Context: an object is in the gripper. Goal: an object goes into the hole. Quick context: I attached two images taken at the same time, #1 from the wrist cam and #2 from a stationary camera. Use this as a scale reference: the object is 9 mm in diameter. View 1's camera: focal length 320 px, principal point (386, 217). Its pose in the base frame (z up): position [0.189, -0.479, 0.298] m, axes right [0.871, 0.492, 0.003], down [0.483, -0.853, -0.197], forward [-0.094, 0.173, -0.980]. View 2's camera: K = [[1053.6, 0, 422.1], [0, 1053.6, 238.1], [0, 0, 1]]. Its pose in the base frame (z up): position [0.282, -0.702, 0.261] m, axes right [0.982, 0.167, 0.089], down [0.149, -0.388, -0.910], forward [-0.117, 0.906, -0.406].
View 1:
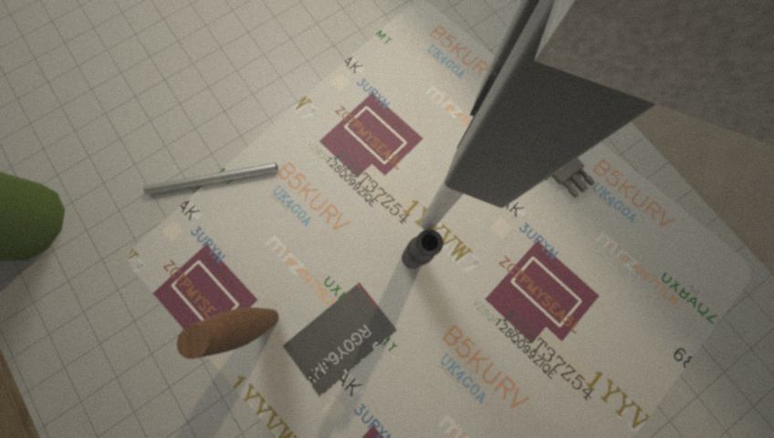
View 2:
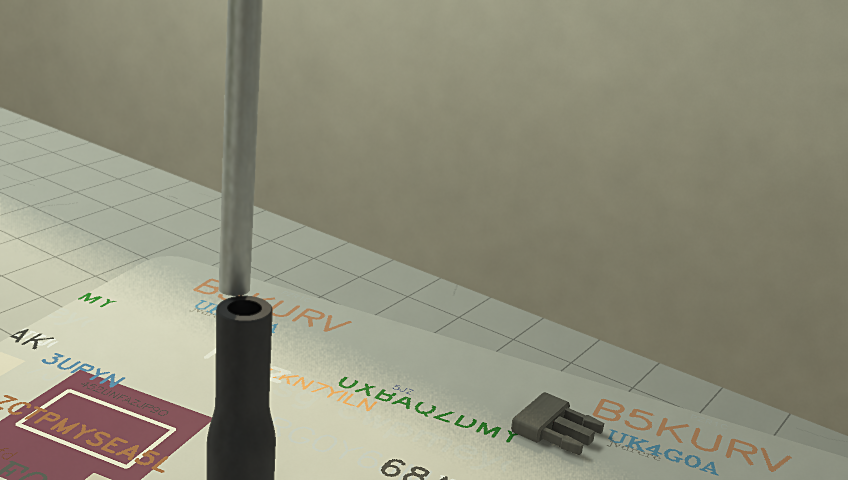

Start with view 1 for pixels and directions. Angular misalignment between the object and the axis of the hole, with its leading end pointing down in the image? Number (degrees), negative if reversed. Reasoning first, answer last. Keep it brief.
Leading end at (427, 223)
50 mm back along its center line: (445, 197)
If it were straight, that would be at (443, 201)
The difference has a component of 3.9 px up in the image
At about 2.3 px/mm, that's 3.9 / 2.3 = 1.7 mm
Its back end leans asin(1.7 / 50) = 2° that way, so its leading end points down in the image
Final answer: 2
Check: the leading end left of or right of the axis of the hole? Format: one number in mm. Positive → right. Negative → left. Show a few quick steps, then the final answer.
Leading end at (427, 223), hole at (429, 242)
Gap along the axis ≈ 0.3 mm
Pushed straight in, it lands at (427, 223)
Its miss has a component of 1.5 px left
Scale that way ≈ 1.75 px/mm
Offset = 1.5 / 1.75 = 0.9 mm
Final answer: -0.9
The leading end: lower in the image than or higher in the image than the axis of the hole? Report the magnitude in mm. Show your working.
Leading end at (427, 223), hole at (429, 242)
Gap along the axis ≈ 0.3 mm
Pushed straight in, it lands at (427, 223)
Its miss has a component of 19.3 px up in the image
Scale that way ≈ 1.73 px/mm
Offset = 19.3 / 1.73 = 11.2 mm
Final answer: Higher, 11.2 mm
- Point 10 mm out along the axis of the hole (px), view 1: (432, 240)
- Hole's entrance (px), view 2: (244, 307)
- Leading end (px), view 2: (234, 289)
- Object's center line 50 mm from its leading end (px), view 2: (240, 123)
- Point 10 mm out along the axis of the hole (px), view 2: (245, 276)
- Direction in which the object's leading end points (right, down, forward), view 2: [-0.10, 0.92, 0.37]
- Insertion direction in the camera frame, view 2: [-0.09, 0.91, 0.41]
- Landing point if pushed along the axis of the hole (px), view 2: (234, 290)
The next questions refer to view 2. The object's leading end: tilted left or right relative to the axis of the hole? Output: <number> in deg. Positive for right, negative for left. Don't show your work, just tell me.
-1
